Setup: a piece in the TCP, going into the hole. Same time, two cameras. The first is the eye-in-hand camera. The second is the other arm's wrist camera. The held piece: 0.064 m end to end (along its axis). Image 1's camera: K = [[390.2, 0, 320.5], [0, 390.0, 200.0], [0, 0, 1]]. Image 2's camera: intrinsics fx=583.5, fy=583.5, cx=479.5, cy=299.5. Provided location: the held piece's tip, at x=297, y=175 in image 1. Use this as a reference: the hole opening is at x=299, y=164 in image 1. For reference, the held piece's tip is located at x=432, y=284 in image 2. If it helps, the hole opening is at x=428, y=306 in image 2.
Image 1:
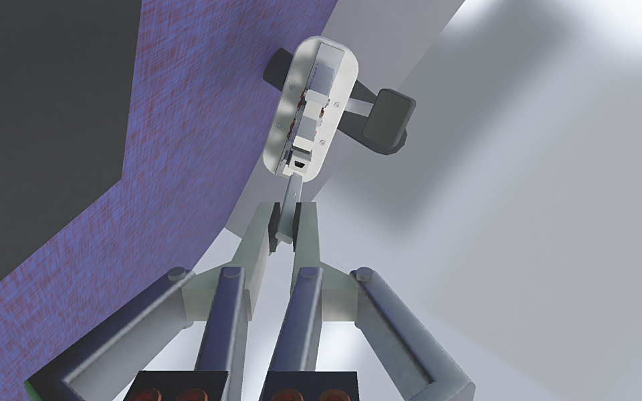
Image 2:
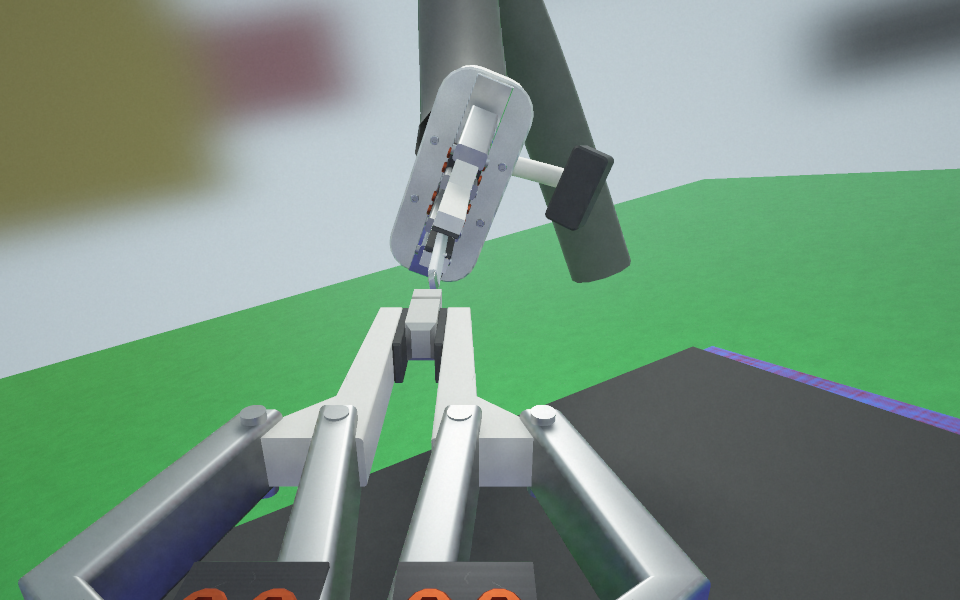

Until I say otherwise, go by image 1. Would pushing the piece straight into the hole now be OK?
Not yet. Turn the piece 8 degrees counterclockwise, as seen from its back end. Then push it straight in.
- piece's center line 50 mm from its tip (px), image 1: x=287, y=220
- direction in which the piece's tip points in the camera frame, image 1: [0.02, -0.41, 0.91]
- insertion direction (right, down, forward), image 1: [0.02, -0.42, 0.91]
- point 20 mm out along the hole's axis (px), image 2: x=433, y=280
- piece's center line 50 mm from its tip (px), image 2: x=442, y=238
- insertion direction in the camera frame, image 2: [0.00, 0.39, -0.92]
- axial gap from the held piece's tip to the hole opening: 0.016 m
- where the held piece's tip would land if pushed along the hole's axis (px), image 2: x=428, y=305
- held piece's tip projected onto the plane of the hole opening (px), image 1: x=299, y=165
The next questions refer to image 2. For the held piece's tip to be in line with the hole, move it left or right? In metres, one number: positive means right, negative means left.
0.000
